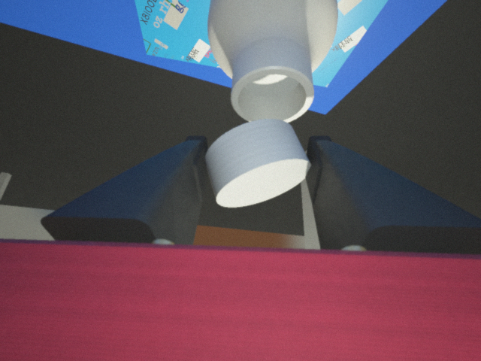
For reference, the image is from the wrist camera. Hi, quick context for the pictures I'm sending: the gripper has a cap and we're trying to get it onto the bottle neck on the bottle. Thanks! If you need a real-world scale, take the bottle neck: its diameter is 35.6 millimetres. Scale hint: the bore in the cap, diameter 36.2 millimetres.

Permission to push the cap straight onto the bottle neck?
Not yet. Tilt the cap's rear end 20 deg to the left, pivoting on its leading end. Shift the cap 9.2 mm to the right and 5.7 mm nearer to the camera. Then slide it straight on.
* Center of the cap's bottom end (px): (249, 150)
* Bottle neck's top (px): (271, 101)
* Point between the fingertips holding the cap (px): (256, 154)
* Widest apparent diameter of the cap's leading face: 94 px
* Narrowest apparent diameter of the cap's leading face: 46 px
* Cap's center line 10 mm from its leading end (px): (257, 170)
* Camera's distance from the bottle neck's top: 10.6 cm
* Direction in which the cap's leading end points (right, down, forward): [-0.31, -0.87, 0.38]
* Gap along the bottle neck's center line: 20.7 mm
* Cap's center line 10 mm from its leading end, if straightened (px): (249, 171)
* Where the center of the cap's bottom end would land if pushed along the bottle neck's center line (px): (250, 110)
